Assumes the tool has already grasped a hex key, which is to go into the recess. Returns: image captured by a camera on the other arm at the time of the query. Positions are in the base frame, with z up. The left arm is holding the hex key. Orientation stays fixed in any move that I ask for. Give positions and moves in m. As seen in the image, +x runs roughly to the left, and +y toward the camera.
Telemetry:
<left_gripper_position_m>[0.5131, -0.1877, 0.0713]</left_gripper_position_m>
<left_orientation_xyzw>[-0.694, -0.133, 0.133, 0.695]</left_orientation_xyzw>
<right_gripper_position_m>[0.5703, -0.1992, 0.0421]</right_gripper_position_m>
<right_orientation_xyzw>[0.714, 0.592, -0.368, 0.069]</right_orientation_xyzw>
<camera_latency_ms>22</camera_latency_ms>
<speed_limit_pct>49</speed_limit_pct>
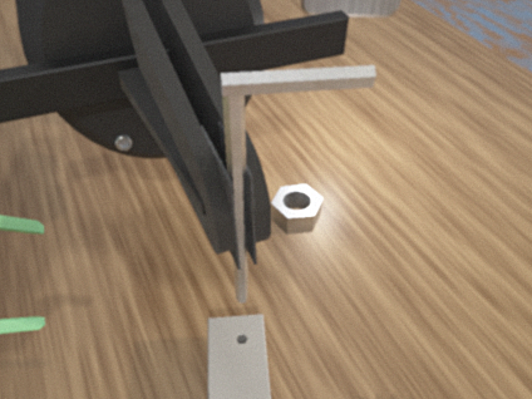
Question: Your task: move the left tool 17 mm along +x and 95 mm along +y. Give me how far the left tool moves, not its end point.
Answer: [0.0170, 0.0950, 0.0000]

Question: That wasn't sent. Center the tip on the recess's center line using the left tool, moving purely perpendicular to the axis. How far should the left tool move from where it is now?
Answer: [0.0016, -0.0008, 0.0000]
